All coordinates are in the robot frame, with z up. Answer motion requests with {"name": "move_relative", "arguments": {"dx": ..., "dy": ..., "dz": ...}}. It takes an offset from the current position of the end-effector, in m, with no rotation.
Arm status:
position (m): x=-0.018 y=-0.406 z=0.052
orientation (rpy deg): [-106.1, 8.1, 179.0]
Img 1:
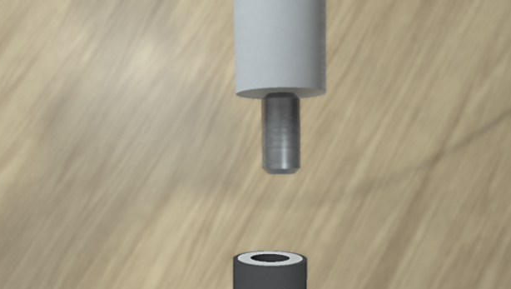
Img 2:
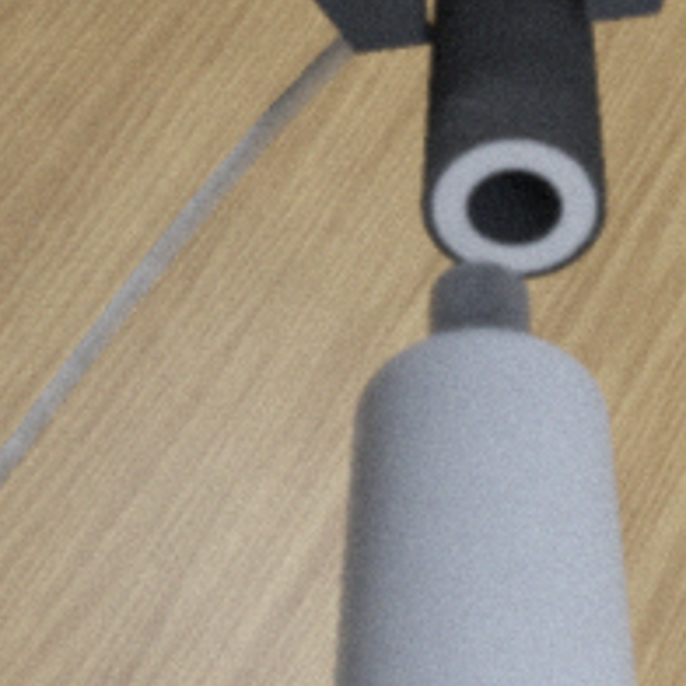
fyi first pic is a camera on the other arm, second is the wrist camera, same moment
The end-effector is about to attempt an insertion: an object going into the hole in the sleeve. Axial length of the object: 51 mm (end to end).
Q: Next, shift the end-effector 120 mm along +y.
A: {"name": "move_relative", "arguments": {"dx": 0.000, "dy": 0.120, "dz": 0.000}}
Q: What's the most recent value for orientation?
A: [-106.1, 8.1, 179.0]
